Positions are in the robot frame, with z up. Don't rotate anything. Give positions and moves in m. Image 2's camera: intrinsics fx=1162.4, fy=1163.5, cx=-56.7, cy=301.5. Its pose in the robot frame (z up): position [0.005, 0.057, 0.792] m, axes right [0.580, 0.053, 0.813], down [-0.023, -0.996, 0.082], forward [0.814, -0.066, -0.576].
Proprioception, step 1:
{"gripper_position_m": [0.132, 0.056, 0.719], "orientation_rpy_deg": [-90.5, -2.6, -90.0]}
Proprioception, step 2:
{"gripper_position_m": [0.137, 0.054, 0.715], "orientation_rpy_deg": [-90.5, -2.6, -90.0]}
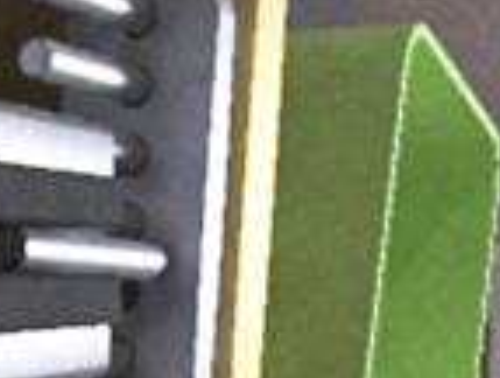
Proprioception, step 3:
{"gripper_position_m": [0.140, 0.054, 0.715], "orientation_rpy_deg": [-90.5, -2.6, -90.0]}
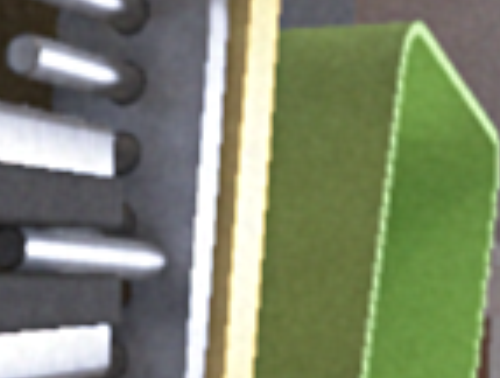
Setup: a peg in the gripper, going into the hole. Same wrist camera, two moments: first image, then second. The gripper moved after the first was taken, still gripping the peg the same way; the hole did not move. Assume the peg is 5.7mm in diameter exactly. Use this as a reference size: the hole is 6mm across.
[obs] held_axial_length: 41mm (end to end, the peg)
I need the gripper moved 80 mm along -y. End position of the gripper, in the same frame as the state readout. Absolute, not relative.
[0.140, -0.026, 0.715]
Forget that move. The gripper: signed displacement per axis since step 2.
[0.003, 0.000, 0.000]
